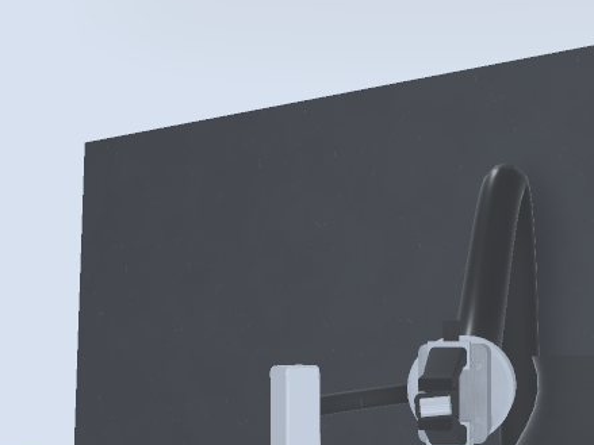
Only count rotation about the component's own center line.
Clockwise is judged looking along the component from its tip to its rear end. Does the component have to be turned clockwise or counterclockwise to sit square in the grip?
Clockwise
